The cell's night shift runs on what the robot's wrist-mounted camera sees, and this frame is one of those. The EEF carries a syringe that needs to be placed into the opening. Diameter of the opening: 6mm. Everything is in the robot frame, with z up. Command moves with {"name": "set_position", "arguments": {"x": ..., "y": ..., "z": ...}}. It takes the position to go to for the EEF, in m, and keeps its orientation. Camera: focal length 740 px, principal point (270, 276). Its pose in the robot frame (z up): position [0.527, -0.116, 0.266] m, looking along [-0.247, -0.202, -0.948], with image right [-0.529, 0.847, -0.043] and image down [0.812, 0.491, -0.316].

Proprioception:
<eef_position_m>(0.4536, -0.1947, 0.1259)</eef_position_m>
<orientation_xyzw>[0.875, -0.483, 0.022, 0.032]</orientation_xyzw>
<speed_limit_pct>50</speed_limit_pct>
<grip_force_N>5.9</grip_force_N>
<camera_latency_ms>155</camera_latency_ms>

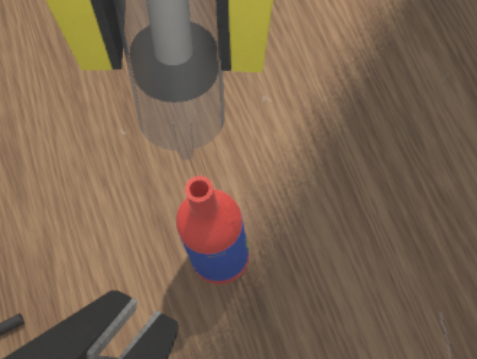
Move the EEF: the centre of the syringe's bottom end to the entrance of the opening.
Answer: {"name": "set_position", "arguments": {"x": 0.4520, "y": -0.1959, "z": 0.0999}}

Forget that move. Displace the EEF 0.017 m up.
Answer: {"name": "set_position", "arguments": {"x": 0.4536, "y": -0.1947, "z": 0.1429}}
